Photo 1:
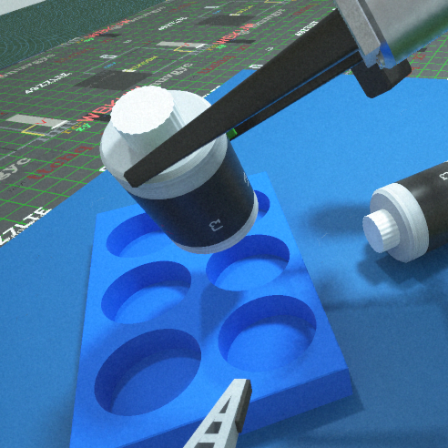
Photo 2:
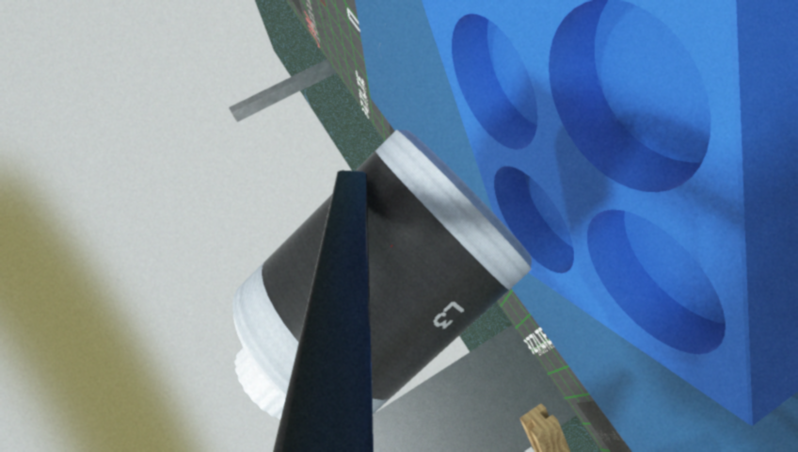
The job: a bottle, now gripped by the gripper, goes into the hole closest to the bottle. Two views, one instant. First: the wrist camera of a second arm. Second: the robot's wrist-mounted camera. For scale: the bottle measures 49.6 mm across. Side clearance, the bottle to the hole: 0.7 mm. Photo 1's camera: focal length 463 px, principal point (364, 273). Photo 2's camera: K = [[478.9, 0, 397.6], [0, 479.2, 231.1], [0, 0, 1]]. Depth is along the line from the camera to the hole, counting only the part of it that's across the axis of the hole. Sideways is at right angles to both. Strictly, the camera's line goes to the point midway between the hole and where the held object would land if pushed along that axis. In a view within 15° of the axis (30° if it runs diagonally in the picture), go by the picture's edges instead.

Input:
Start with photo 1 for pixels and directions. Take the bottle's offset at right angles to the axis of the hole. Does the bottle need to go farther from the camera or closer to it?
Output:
Farther from the camera, by 6 mm.

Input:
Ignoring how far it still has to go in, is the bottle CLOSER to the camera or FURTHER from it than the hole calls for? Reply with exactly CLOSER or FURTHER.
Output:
CLOSER

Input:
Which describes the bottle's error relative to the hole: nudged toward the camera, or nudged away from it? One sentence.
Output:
It's nudged toward the camera.

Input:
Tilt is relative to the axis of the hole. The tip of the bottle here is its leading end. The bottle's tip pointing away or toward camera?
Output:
away

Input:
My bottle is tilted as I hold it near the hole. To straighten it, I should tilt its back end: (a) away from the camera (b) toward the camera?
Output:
a

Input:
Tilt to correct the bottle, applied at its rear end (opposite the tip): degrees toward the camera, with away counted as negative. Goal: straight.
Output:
-20°

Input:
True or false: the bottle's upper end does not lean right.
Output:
true

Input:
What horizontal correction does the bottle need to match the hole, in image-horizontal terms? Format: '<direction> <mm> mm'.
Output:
right 10 mm
